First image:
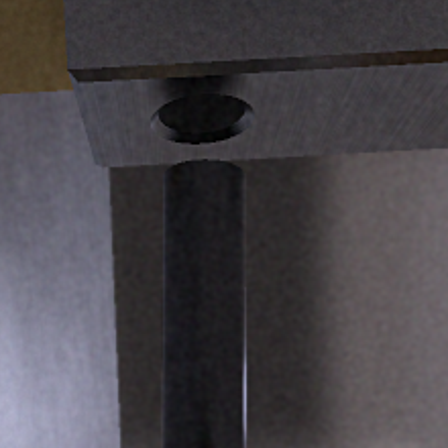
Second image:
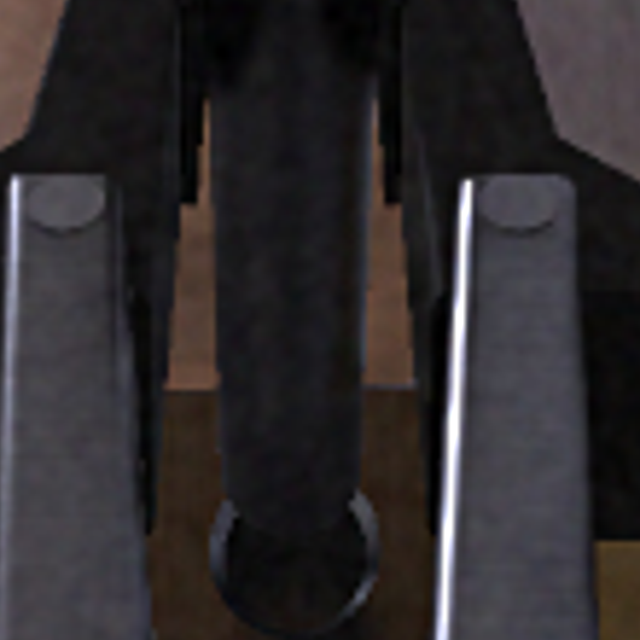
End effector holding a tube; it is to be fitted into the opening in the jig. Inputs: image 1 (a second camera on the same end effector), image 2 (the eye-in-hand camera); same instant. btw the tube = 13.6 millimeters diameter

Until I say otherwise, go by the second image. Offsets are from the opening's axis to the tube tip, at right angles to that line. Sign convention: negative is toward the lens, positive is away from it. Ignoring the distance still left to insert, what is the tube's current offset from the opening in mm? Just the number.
3.6
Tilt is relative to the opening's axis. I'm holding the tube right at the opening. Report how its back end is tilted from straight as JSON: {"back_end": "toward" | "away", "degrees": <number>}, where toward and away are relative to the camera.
{"back_end": "toward", "degrees": 1.9}
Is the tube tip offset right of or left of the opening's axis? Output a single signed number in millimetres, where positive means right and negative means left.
0.5
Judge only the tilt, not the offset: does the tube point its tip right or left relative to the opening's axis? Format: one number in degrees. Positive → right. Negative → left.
-3.2
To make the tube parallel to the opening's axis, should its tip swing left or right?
Right
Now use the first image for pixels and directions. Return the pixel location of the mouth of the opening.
(202,120)
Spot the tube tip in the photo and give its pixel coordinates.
(204,177)
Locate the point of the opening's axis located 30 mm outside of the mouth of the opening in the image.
(213,309)
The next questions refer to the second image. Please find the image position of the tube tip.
(290,464)
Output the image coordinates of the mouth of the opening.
(294,546)
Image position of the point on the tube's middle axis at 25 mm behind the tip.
(290,311)
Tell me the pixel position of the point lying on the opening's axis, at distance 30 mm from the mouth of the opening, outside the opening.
(275,360)
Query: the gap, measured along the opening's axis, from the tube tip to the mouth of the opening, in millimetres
7.7
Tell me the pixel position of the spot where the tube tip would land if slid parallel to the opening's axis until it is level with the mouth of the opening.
(295,508)
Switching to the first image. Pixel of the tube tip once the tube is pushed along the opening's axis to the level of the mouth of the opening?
(201,131)
